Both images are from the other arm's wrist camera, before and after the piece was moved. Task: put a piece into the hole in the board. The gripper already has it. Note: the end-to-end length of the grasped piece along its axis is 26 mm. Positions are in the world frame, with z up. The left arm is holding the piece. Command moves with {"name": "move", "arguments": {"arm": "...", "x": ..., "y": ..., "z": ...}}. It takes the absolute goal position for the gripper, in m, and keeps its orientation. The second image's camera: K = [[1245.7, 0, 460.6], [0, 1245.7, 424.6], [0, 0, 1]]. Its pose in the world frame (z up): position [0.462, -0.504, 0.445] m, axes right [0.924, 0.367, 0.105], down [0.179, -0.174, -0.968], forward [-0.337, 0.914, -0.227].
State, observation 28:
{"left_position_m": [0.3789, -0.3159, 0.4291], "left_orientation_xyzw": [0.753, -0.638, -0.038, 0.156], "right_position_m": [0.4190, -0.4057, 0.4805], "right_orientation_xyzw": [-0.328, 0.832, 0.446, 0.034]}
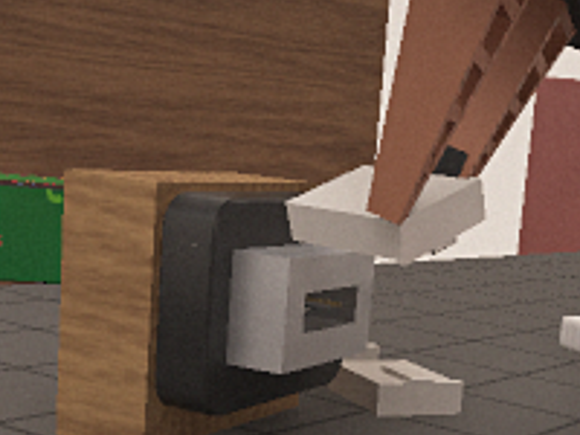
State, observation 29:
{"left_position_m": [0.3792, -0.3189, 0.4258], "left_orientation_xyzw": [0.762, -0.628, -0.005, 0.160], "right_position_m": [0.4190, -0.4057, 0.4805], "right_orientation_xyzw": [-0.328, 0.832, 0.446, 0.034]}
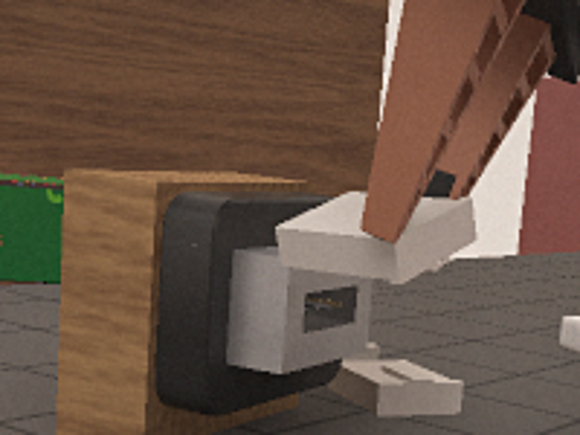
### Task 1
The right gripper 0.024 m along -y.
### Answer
{"name": "move", "arguments": {"arm": "right", "x": 0.4190, "y": -0.4297, "z": 0.4805}}

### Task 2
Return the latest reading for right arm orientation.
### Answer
[-0.328, 0.832, 0.446, 0.034]

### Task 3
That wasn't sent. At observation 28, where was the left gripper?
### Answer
[0.3789, -0.3159, 0.4291]
